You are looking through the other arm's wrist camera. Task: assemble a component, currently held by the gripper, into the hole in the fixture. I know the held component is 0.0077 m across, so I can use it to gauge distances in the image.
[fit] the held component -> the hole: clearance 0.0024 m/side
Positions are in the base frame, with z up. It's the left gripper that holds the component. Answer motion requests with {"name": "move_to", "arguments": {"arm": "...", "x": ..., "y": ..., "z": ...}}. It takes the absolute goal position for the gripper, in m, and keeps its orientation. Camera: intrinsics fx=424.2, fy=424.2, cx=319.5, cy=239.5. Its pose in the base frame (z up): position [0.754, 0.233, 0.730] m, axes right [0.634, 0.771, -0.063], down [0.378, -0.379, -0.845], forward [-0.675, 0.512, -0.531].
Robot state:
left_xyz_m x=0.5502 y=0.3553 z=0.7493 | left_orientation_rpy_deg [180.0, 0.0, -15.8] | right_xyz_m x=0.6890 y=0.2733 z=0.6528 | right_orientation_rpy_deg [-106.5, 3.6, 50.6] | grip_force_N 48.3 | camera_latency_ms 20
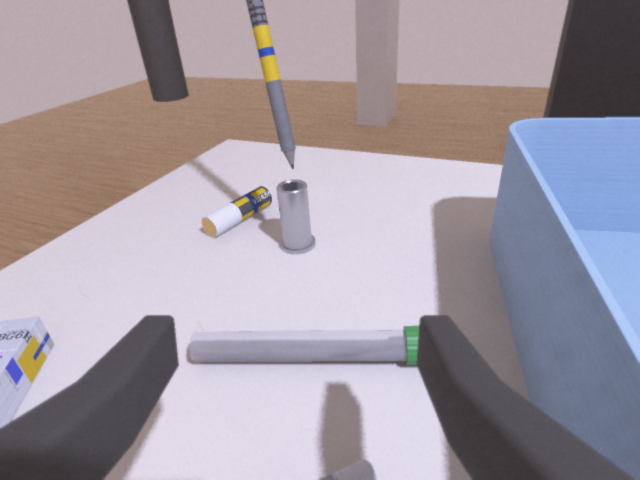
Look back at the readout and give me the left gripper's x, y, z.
x=0.5502 y=0.3553 z=0.7493

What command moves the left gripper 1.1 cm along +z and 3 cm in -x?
{"name": "move_to", "arguments": {"arm": "left", "x": 0.5202, "y": 0.3553, "z": 0.7603}}
